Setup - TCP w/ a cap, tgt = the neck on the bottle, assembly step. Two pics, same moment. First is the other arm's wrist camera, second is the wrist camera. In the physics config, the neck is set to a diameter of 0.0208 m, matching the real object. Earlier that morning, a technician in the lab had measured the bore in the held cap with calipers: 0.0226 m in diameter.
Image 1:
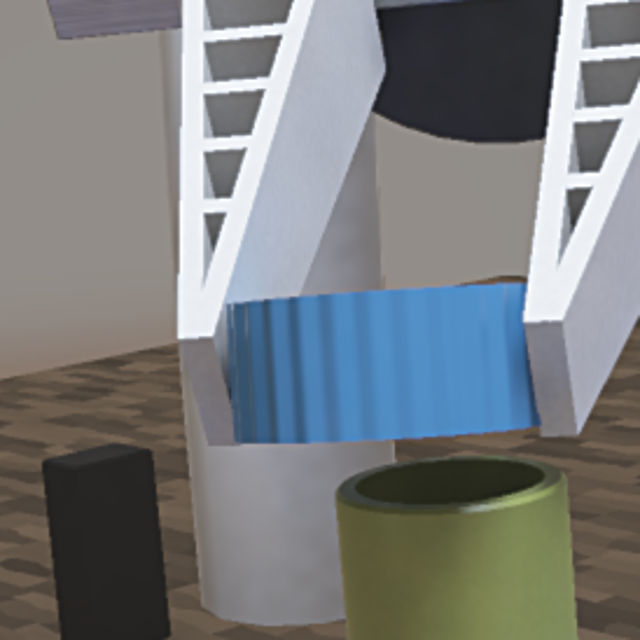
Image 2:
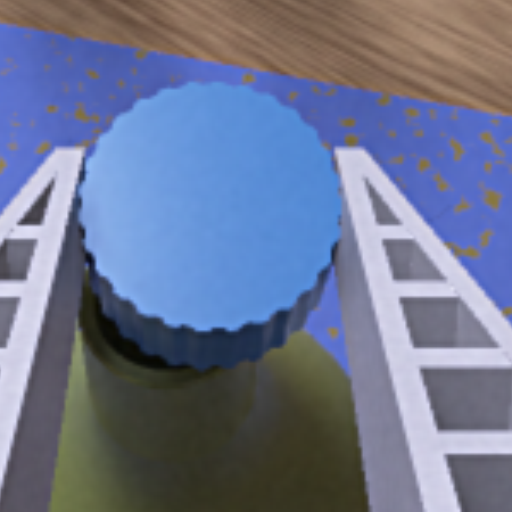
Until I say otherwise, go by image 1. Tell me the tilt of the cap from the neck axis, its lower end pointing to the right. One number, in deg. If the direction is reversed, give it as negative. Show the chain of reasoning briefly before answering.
Lower end at (388, 432)
10 mm back along its center line: (381, 319)
If it were straight, that would be at (378, 321)
The difference has a component of 1.9 px to the right
At about 11.4 px/mm, that's 1.9 / 11.4 = 0.2 mm
Its top leans asin(0.2 / 10) = 1° that way, so its lower end points to the left
Final answer: -1

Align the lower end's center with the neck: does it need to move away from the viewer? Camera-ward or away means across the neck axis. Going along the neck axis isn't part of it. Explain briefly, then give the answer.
Image 1: lower end at (388, 432), neck at (449, 480)
Image 2: lower end at (208, 243), neck at (169, 297)
Let g be the gap along the axis, d the offset away from image 1's camera, and s the offset to the right in image 1
s ≈ -5.1 mm
In image 1 it looks 4.6 mm out along the axis: 0.97 g + 0.23 d = 4.6
In image 2 it looks 5.5 mm out along the axis: 0.48 g - 0.87 d - 0.12 s = 5.5
Solving: g = 5.4 mm, d = -2.7 mm
Final answer: yes

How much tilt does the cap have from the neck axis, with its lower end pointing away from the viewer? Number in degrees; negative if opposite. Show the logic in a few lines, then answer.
Lower end at (388, 432)
10 mm back along its center line: (381, 319)
If it were straight, that would be at (378, 321)
The difference has a component of 2.8 px away from the viewer
At about 1.7 px/mm, that's 2.8 / 1.7 = 1.6 mm
Its top leans asin(1.6 / 10) = 9° that way, so its lower end points toward the viewer
Final answer: -9
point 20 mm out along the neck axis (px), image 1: (432, 260)
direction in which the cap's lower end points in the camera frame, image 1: [0.06, 1.00, 0.00]
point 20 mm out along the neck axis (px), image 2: (164, 196)
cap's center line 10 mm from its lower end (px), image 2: (210, 206)
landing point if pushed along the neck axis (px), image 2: (208, 268)
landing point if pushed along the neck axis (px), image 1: (392, 491)
